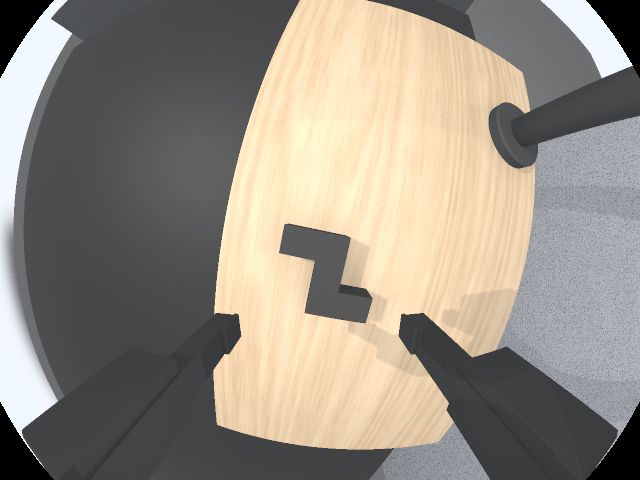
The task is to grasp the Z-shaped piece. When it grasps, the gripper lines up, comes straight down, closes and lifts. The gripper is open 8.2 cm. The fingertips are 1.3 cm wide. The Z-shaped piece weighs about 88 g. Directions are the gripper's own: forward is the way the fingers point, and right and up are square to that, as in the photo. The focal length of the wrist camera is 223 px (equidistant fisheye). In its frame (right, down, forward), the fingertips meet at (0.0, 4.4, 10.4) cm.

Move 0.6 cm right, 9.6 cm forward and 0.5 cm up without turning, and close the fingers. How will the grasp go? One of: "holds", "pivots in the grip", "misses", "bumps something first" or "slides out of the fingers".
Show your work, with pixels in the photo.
Open fingertips: (281, 274) and (371, 273)
Their height above the table: 1.4 cm
Way in: clear.
The fingers overlap it by 1.6 cm from their tips.
Width at the pads: 2.6 cm
Once gripped, the pads press on it about 5° from head-on.
Weight: about 88 g
Center of mass: (326, 273), 0.2 cm horizontally from the middle of where it's gripped
The pads can hold that.
Answer: holds

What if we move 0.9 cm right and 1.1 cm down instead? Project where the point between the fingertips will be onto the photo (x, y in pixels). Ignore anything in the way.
(336, 346)

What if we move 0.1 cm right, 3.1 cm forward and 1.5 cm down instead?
(321, 327)
